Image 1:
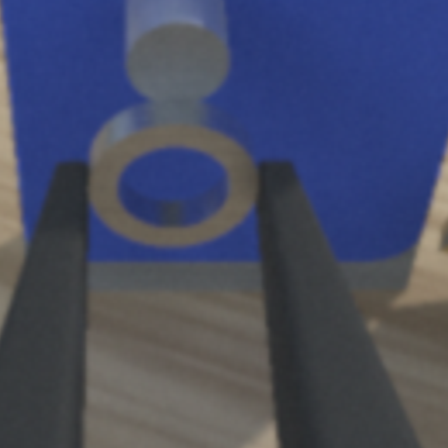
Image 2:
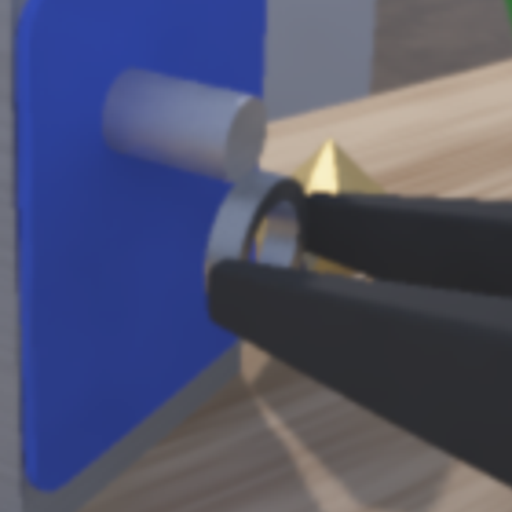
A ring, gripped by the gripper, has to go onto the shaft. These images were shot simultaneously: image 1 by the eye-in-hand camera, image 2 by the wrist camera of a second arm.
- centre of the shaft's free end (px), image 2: [246, 140]
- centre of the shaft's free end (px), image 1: [177, 64]

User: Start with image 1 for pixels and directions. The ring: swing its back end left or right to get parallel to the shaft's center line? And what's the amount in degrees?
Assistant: 0°
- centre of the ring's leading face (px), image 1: [172, 161]
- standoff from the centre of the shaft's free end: 0.2 mm
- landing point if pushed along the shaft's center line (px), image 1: [172, 160]
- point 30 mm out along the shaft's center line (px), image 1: [186, 222]

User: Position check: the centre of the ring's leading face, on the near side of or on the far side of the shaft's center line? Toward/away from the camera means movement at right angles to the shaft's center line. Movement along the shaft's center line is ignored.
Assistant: far side

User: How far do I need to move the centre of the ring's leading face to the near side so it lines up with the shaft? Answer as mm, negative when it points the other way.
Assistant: 17.7

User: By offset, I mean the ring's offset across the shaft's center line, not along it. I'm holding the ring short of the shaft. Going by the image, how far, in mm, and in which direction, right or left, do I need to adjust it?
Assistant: 1.5 mm, right

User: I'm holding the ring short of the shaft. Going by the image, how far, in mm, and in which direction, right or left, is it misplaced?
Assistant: 1.5 mm, left
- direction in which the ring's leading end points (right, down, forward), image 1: [0.01, -0.73, 0.68]
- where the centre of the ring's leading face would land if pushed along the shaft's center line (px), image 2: [240, 242]
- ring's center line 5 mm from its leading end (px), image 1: [173, 184]
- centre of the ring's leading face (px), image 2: [241, 242]
